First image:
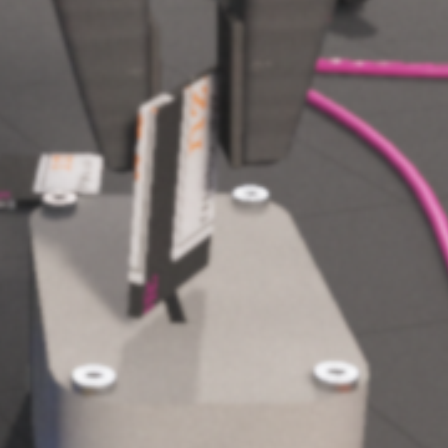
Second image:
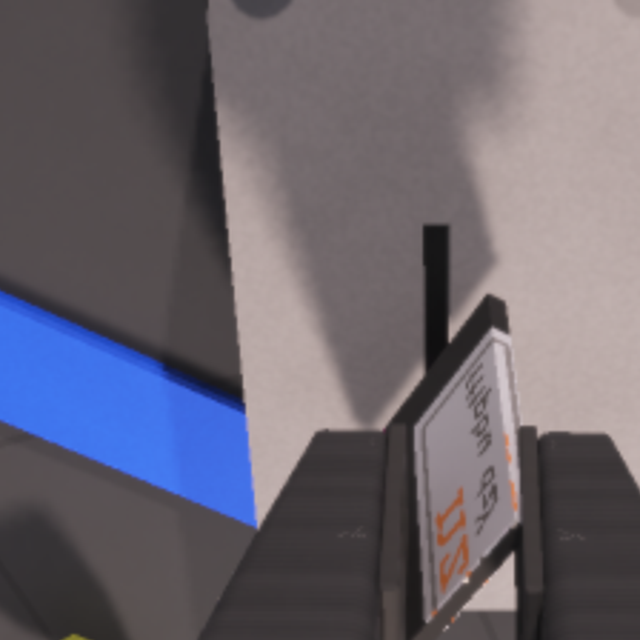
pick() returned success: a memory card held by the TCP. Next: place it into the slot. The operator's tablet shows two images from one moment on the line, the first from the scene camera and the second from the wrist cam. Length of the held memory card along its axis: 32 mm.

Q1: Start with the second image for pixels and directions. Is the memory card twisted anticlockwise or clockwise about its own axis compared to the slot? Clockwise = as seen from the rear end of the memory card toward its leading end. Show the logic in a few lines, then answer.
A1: Across its leading end, its midline runs from (422, 376) to (439, 385)
Matched to the slot, that would run from (420, 381) to (441, 380)
So it's rolled about 32° clockwise
Answer: Clockwise
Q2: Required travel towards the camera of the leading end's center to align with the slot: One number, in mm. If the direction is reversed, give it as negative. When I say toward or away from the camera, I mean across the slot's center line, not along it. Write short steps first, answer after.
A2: The second image: leading end at (431, 380), slot at (436, 330)
The first image: leading end at (169, 290), slot at (169, 291)
Let g be the gap along the axis, d the offset away from the second image's camera, and s the offset to the right in the second image
s ≈ -0.6 mm
In the second image it looks 5.0 mm out along the axis: 0.58 g + 0.82 d = 5.0
In the first image it looks 0.1 mm out along the axis: 0.92 g - 0.38 d + 0.05 s = 0.1
Solving: g = 2.1 mm, d = 4.6 mm
Answer: 4.6
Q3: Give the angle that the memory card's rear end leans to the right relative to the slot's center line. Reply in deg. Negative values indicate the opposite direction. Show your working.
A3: Leading end at (431, 380)
30 mm back along its center line: (446, 595)
If it were straight, that would be at (434, 589)
The difference has a component of 12.1 px to the right
At about 11.51 px/mm, that's 12.1 / 11.51 = 1.1 mm
Its rear end leans asin(1.1 / 30) = 2° that way, so its leading end points to the left
Answer: 2
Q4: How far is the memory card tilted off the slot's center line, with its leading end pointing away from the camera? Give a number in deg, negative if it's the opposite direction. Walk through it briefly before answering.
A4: If it were straight, the memory card would be seen about 37° from end-on
It's seen about 39° from end-on
Its rear end leans 39 - 37 = 2° further from the camera, so its leading end points nearer to the camera
Answer: -2
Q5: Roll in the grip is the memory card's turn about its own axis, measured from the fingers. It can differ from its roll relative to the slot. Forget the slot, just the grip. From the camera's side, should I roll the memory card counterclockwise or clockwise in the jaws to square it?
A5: counterclockwise
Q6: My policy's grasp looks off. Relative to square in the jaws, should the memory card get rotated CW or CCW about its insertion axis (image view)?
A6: CCW
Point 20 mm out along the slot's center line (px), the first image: (173, 167)
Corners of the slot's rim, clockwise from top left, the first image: (152, 262), (168, 262), (187, 323), (170, 323)
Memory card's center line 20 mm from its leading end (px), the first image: (179, 165)
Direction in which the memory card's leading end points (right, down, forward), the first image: [0.01, 0.91, 0.42]
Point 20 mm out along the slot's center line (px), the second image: (439, 459)
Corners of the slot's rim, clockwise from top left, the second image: (423, 224), (449, 224), (448, 426), (424, 427)
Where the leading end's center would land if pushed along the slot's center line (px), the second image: (430, 368)
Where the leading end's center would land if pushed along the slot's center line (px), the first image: (168, 303)
